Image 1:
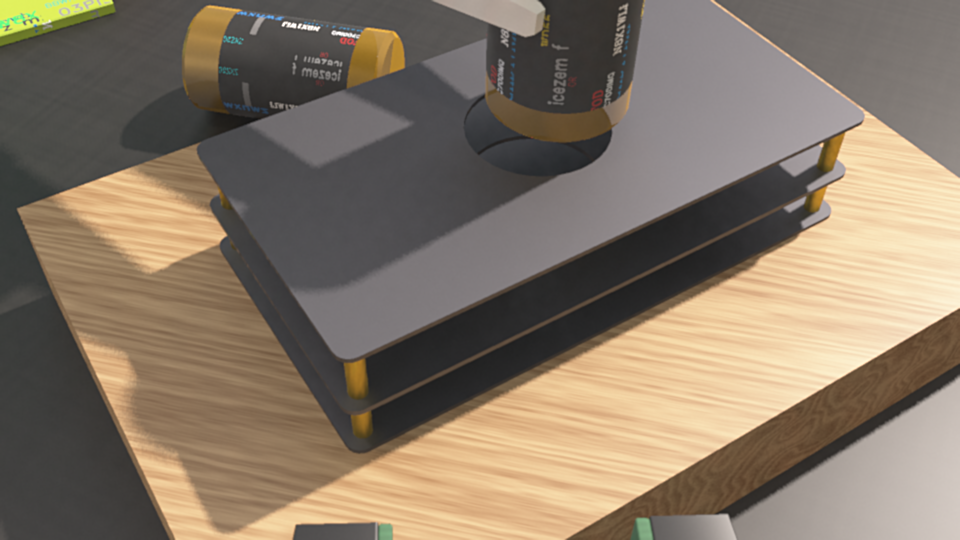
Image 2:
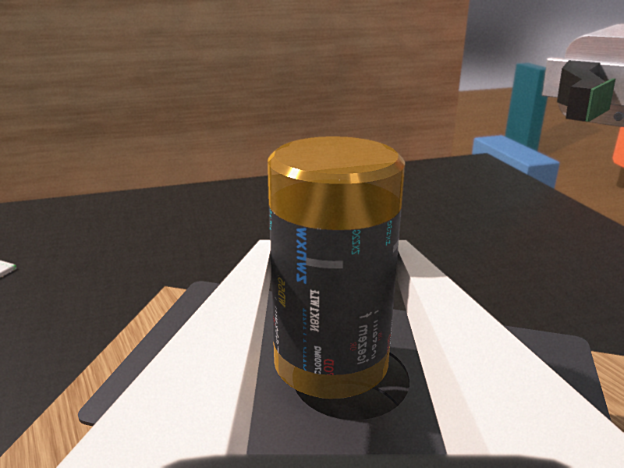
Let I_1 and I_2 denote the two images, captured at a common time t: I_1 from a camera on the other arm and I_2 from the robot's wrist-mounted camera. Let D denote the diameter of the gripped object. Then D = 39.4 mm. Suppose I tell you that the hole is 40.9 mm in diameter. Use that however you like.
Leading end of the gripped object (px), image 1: [556, 99]
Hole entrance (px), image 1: [537, 126]
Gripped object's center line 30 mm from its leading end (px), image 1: [565, 6]
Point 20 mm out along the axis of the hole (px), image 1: [541, 67]
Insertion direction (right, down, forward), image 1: [-0.01, 0.68, 0.73]
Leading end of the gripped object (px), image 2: [331, 362]
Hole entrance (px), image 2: [350, 376]
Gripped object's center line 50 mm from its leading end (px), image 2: [334, 233]
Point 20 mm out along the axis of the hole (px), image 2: [352, 329]
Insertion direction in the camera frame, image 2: [0.00, 0.90, 0.45]
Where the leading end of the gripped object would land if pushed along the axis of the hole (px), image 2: [330, 375]
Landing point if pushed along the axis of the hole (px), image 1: [555, 115]
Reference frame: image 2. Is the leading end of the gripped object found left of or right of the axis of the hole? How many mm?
Left, 7.0 mm
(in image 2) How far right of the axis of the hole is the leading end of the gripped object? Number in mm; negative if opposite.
-7.0
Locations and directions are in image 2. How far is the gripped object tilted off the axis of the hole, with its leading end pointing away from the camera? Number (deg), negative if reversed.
-1
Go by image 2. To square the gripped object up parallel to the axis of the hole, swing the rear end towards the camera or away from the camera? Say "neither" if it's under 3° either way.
neither
